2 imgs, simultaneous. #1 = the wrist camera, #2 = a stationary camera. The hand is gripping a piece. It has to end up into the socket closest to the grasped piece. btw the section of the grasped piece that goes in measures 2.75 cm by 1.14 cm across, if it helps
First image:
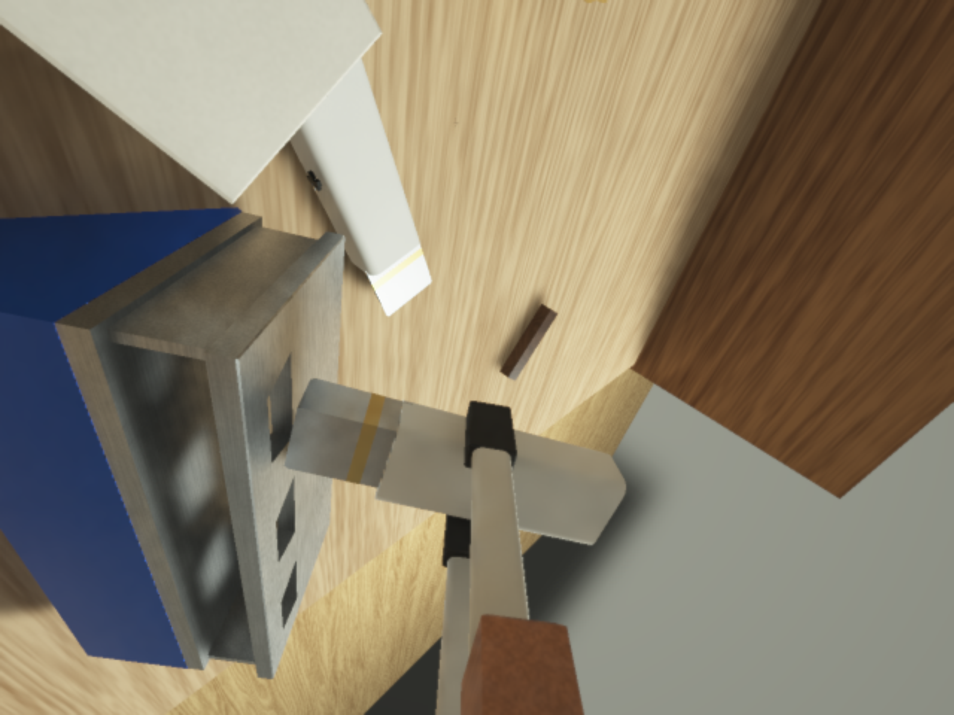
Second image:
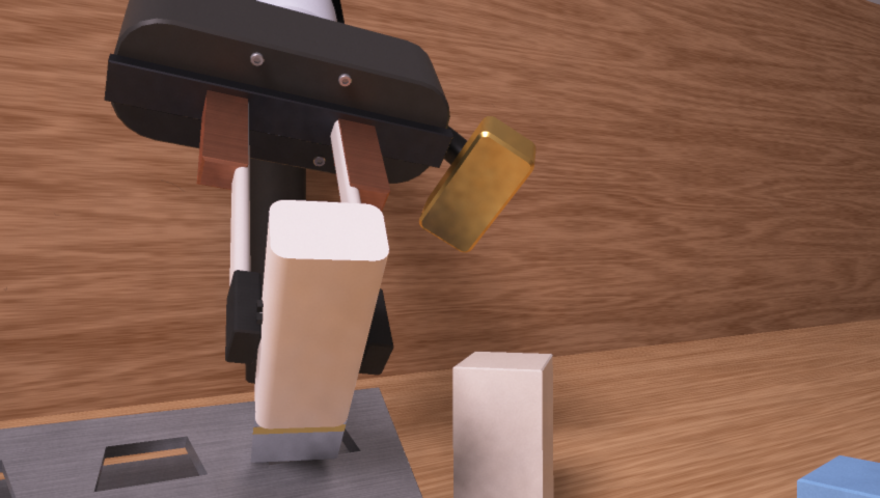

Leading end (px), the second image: [293, 445]

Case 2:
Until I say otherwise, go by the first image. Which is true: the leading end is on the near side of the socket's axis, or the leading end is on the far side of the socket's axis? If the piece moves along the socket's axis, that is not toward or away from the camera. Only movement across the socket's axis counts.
Far side

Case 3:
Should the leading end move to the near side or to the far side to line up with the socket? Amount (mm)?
7.4 mm to the near side
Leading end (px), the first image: [296, 426]
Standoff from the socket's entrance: 2.6 mm

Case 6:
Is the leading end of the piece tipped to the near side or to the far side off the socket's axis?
Near side

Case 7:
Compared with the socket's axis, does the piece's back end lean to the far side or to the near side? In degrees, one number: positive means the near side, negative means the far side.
-8
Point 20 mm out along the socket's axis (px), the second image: [323, 402]

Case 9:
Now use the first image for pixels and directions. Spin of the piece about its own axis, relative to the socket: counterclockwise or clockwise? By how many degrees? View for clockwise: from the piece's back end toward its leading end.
11° clockwise
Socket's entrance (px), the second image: [310, 439]
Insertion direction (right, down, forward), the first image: [-0.97, -0.20, -0.09]
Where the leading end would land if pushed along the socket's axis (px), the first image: [286, 424]
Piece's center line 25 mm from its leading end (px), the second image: [300, 403]
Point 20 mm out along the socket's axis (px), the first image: [355, 428]
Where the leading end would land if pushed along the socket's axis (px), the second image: [292, 450]
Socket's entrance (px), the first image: [281, 414]
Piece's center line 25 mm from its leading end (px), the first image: [382, 446]
